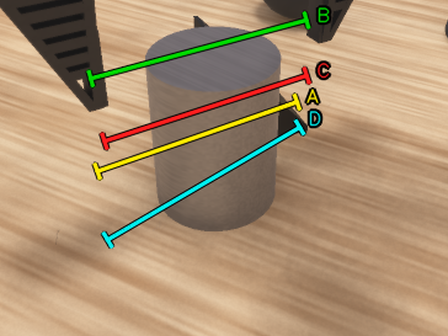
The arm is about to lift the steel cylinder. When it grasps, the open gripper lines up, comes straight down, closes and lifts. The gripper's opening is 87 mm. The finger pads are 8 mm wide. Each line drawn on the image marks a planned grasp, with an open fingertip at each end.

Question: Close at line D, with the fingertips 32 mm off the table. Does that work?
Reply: No.
